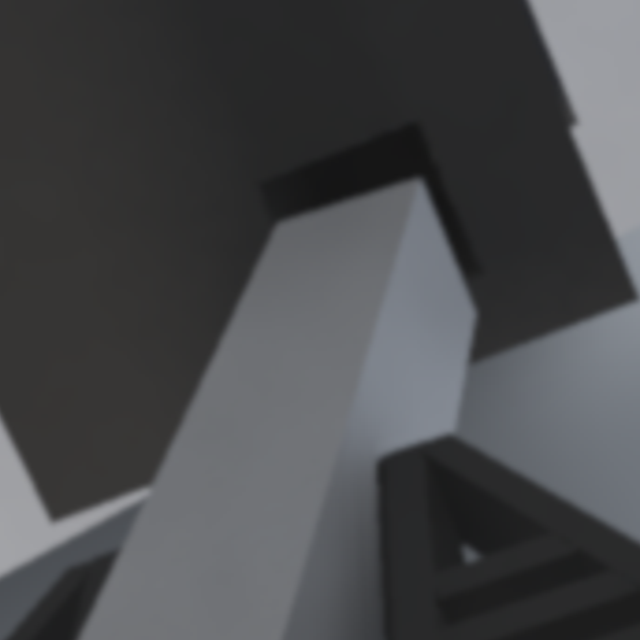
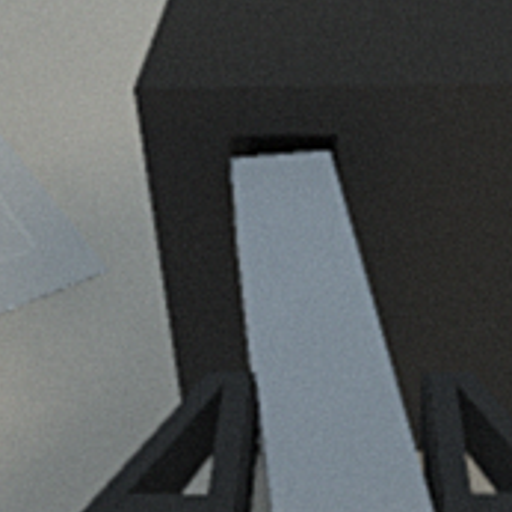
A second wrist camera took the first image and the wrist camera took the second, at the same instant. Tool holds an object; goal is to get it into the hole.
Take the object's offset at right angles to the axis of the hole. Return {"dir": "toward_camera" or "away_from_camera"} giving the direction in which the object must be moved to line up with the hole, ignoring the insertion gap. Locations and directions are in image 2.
{"dir": "away_from_camera"}
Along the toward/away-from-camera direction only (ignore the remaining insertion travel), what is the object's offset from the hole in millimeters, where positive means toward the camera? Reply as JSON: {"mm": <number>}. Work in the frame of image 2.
{"mm": 1}
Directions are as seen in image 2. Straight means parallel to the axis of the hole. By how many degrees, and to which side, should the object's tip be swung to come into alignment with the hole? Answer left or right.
9 degrees, right
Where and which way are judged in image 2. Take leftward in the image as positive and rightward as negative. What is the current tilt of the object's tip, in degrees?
9°
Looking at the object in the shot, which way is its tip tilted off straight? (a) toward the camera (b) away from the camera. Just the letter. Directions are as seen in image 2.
b
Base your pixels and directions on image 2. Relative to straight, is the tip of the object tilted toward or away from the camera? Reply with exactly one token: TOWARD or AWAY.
AWAY
